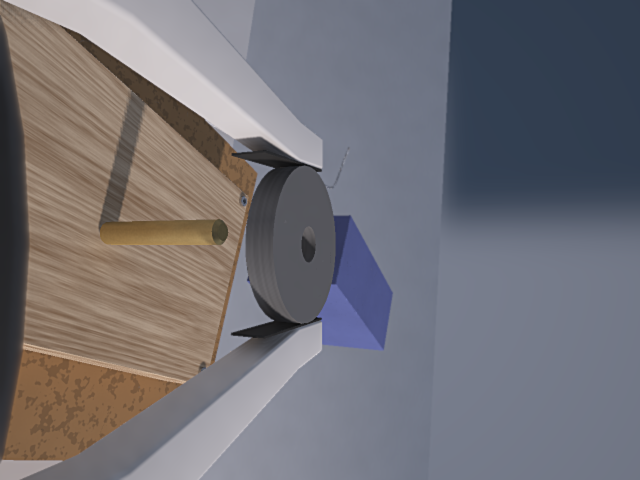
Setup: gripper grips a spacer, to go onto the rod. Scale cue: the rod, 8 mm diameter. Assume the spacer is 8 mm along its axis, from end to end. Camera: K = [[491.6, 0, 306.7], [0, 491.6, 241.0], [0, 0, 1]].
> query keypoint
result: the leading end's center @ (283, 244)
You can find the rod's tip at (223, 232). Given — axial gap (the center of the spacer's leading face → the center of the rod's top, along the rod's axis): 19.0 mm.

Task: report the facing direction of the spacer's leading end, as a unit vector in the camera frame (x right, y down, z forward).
[-0.92, 0.00, 0.40]
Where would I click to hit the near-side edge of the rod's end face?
(217, 232)
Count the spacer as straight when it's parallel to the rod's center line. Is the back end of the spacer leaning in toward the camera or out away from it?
away
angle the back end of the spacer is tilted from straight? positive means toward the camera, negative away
-2.4°
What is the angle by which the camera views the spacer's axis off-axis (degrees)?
63.9°
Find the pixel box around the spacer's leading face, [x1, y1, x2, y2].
[244, 168, 313, 320]
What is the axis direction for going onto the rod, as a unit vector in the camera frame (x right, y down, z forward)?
[-0.90, 0.00, 0.43]
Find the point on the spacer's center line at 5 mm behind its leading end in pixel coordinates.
(299, 244)
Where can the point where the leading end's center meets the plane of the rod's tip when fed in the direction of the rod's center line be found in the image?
(230, 244)
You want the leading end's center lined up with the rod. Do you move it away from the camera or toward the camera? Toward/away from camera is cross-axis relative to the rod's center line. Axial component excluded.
toward
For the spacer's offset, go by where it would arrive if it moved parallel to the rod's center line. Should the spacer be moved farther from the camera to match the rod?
No
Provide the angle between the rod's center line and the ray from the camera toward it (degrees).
54.6°
